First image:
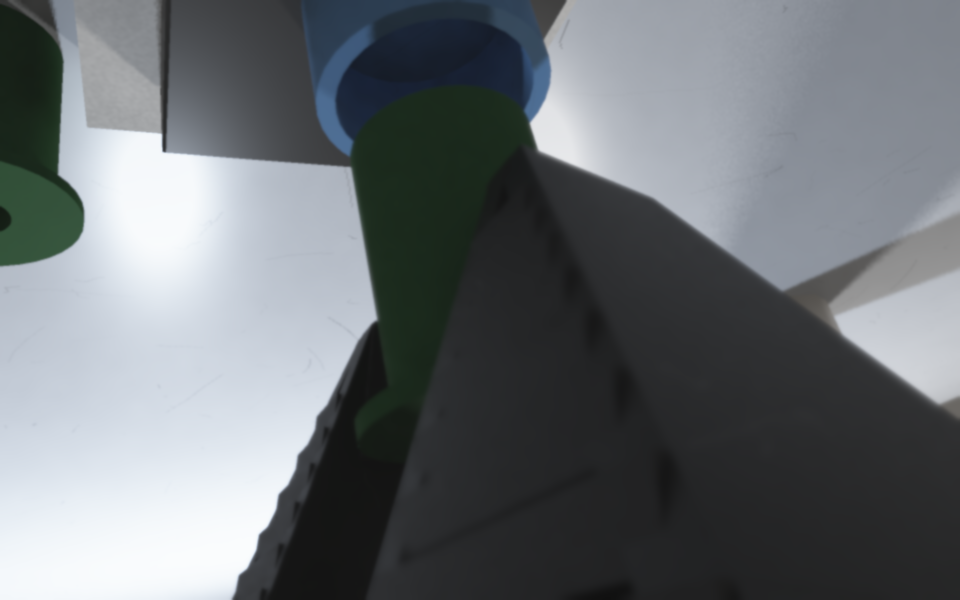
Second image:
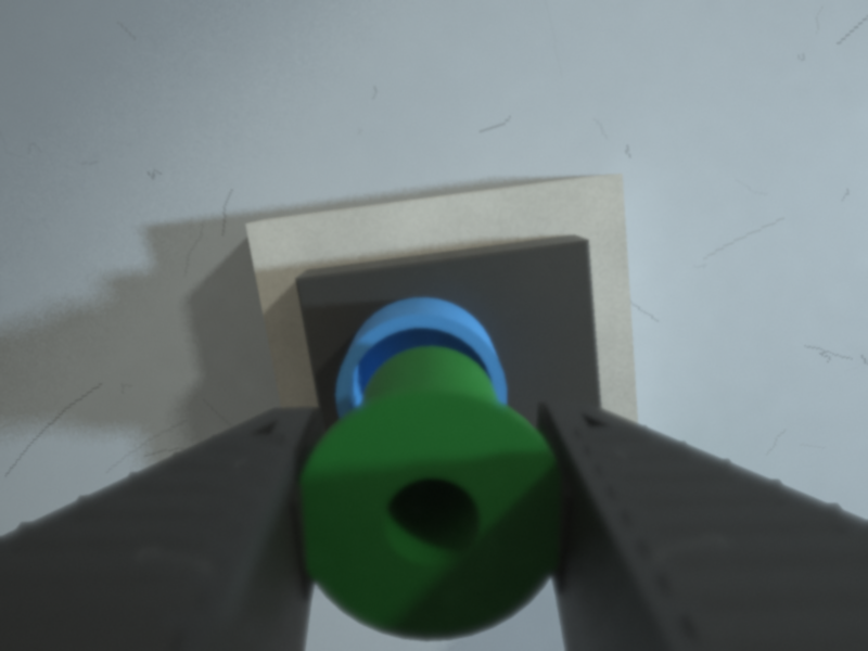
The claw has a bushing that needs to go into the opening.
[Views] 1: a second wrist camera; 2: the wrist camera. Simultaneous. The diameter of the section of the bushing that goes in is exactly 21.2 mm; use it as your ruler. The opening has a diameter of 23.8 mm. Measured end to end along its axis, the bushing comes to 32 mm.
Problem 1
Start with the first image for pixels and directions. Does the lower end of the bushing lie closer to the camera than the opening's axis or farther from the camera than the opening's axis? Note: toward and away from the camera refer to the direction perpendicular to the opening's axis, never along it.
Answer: Farther
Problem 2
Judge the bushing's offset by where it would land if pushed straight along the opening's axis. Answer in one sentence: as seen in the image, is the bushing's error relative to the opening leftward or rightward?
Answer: Its error is leftward.
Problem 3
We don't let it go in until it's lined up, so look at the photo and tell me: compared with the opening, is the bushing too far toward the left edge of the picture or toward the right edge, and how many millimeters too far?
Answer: Toward the left edge, 0.8 mm
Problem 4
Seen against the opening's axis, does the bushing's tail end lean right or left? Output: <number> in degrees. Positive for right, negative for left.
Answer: 0
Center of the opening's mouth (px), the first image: (436, 99)
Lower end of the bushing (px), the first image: (442, 151)
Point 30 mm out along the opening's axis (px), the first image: (492, 326)
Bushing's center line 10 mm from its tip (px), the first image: (459, 223)
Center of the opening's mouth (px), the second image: (421, 397)
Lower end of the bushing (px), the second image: (429, 412)
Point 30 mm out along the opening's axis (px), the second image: (420, 481)
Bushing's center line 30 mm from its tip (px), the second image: (431, 510)
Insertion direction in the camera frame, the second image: [-0.01, -0.22, 0.98]
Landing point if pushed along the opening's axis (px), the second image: (429, 398)
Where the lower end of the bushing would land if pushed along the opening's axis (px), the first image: (431, 106)
